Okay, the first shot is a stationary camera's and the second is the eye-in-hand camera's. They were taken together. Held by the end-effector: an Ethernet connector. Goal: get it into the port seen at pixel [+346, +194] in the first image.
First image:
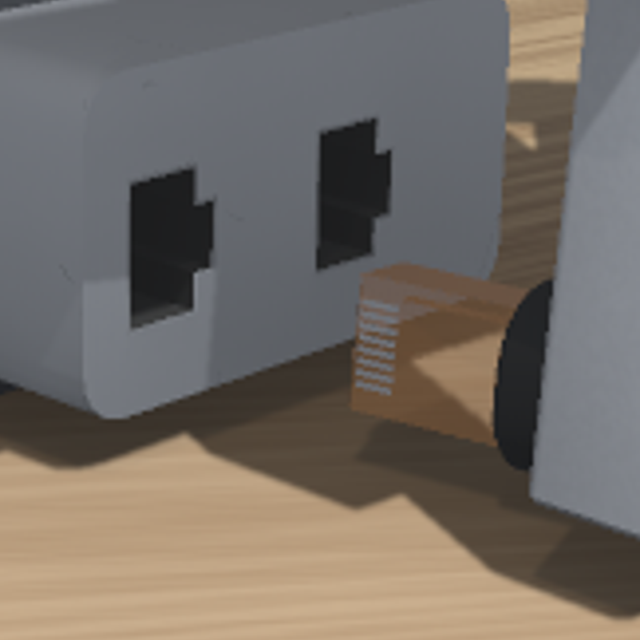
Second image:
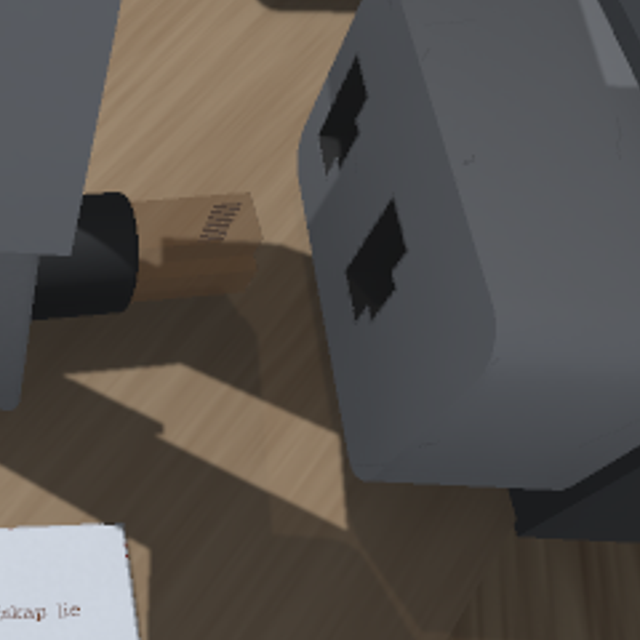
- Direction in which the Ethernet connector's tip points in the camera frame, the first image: [-0.85, -0.23, 0.47]
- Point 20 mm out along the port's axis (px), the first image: (527, 246)
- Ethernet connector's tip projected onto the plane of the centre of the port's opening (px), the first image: (275, 302)
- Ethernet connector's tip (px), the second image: (242, 243)
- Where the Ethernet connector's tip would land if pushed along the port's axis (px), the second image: (333, 247)
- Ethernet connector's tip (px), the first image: (374, 334)
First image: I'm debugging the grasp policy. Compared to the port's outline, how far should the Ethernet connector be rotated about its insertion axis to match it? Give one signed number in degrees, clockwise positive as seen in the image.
-6°
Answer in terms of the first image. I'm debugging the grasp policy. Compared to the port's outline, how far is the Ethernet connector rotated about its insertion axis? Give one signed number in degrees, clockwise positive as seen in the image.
6°
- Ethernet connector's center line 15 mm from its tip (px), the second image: (123, 253)
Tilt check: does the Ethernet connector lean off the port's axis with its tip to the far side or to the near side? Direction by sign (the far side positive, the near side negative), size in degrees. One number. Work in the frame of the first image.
-8
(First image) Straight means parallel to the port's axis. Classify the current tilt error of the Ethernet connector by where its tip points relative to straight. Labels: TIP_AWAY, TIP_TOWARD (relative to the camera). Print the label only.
TIP_TOWARD
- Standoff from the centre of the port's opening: 11.2 mm
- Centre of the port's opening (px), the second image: (373, 262)
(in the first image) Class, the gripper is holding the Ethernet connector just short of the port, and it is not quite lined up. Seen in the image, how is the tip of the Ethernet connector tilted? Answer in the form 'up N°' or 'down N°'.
down 4°
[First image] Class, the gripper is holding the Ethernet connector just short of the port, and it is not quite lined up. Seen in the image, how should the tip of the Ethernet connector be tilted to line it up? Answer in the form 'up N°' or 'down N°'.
up 4°
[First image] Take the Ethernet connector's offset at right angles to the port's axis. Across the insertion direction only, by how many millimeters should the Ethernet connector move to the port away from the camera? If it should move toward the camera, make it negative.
+5.0 mm
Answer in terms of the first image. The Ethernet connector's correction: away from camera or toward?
Away from the camera.
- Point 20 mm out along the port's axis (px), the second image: (191, 254)
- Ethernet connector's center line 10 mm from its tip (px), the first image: (478, 359)
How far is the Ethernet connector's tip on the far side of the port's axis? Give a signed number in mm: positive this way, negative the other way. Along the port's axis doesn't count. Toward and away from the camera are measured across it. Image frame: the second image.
11.7
